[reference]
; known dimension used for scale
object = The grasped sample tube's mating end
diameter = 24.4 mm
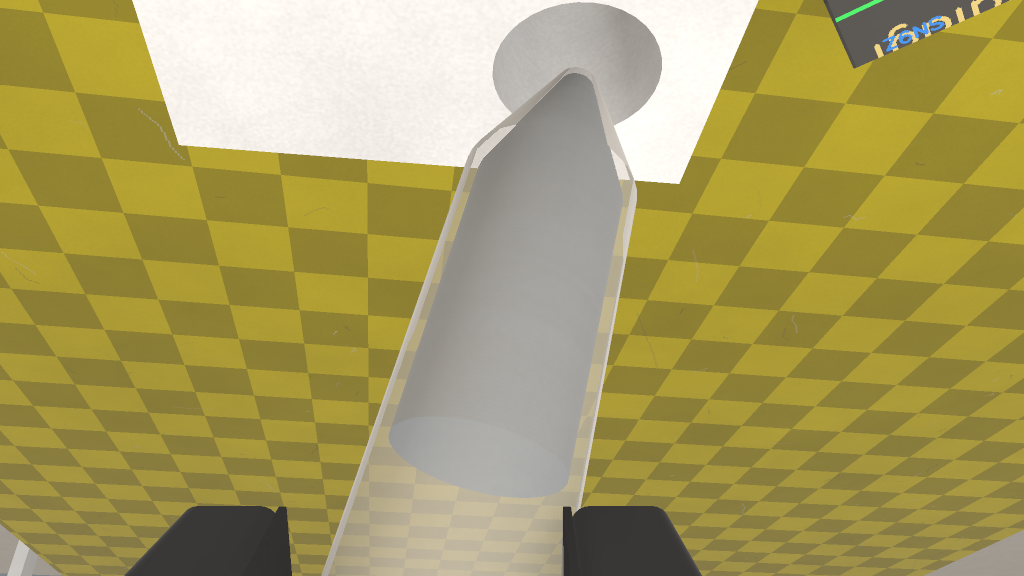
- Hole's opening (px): [576, 73]
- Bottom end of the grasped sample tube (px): [577, 82]
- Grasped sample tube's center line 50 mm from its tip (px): [504, 360]
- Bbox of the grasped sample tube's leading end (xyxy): [558, 67, 597, 98]
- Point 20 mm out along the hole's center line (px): [583, 169]
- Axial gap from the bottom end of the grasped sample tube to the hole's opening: 2 mm
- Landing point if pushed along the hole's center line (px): [577, 73]
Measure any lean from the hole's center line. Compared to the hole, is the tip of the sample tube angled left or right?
Right.
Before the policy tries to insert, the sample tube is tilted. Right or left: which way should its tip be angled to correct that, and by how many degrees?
Left, 13 degrees
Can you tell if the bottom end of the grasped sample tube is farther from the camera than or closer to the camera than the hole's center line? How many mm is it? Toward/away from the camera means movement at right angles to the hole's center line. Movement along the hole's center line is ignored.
0 mm
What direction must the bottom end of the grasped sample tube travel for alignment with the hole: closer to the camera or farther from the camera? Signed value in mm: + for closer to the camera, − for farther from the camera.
0
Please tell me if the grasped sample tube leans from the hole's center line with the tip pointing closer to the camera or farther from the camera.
Farther
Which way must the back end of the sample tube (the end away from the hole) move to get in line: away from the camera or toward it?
Away from the camera
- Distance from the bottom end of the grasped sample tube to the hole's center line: 0 mm
